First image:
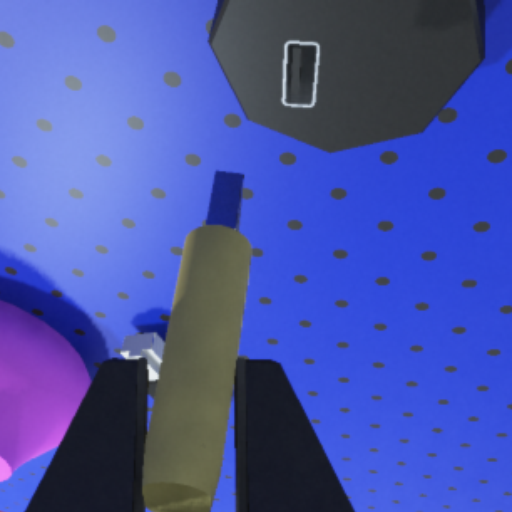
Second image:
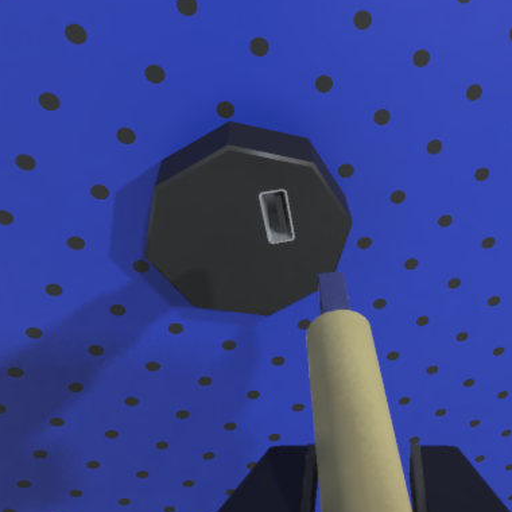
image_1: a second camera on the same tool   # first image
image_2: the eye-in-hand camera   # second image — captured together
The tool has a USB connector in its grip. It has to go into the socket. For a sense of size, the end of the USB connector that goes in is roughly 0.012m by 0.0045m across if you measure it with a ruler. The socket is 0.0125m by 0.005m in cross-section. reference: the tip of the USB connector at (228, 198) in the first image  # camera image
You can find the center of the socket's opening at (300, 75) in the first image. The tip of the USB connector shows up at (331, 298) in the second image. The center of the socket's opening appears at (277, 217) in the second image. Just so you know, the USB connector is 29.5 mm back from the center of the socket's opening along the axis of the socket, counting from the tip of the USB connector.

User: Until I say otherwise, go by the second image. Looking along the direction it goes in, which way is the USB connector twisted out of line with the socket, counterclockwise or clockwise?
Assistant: It's twisted 4.2° clockwise out of line.
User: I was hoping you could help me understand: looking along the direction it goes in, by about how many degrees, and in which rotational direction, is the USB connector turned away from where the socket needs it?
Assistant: 4.2° clockwise
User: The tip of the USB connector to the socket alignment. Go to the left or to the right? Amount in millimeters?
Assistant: 8.3 mm left
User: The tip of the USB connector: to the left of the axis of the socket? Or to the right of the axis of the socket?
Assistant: right
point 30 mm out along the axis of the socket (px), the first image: (279, 206)
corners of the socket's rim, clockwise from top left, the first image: (287, 43), (317, 44), (312, 105), (284, 103)
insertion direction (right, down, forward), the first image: [0.17, -0.88, 0.44]
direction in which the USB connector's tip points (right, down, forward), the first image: [0.15, -0.89, 0.44]
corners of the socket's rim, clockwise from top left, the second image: (260, 194), (284, 190), (293, 238), (270, 242)
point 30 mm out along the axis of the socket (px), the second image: (285, 307)
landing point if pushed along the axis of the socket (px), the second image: (314, 212)
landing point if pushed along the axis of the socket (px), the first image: (253, 71)
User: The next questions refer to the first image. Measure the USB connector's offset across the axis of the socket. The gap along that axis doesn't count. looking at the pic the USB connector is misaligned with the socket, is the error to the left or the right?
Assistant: to the left
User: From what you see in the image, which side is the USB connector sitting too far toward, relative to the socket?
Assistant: The left
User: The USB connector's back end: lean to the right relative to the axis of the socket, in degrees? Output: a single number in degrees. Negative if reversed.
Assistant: +1.5
